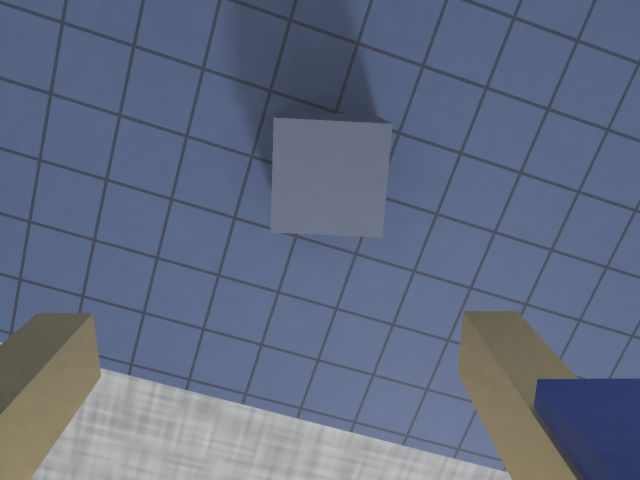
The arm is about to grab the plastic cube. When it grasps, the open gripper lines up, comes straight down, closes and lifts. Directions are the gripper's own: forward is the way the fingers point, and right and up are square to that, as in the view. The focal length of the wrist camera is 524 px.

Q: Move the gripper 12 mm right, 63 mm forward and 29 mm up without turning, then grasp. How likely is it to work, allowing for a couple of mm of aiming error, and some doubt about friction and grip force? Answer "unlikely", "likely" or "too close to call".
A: too close to call

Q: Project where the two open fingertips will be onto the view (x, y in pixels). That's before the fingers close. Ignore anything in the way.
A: (196, 173) and (451, 174)

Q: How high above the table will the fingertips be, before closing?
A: 37 mm
